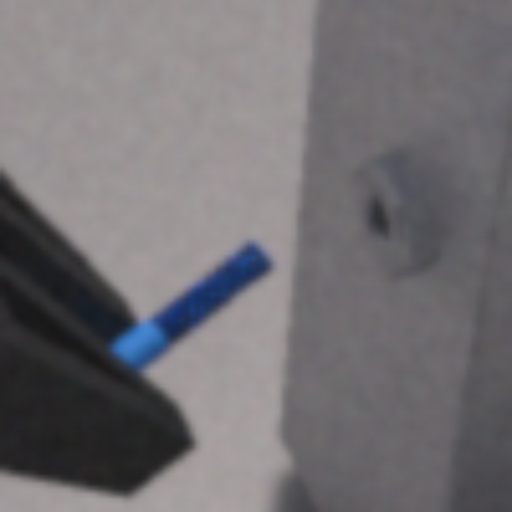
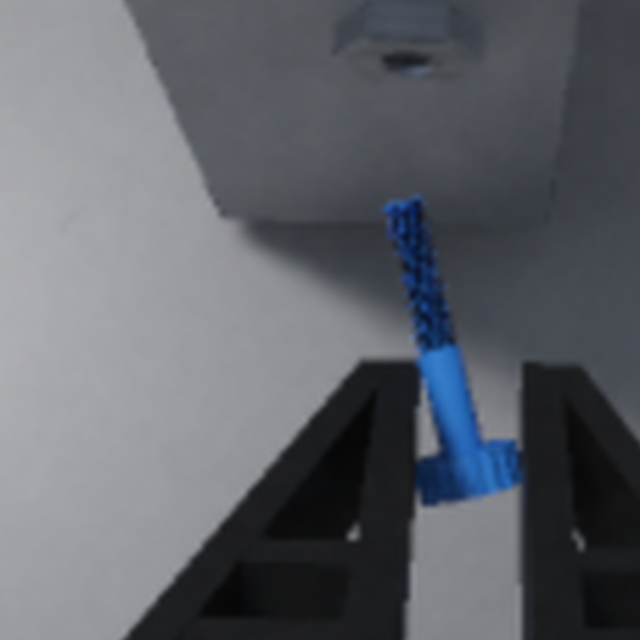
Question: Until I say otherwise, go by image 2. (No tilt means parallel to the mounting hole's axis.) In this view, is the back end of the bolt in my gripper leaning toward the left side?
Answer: No
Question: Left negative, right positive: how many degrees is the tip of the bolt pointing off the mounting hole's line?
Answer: -15°
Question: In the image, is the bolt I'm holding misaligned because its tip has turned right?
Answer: No
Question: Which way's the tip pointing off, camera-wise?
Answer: Toward the camera.
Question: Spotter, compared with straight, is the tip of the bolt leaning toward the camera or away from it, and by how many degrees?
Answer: Toward the camera, 14°
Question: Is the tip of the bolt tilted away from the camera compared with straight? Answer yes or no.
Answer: no
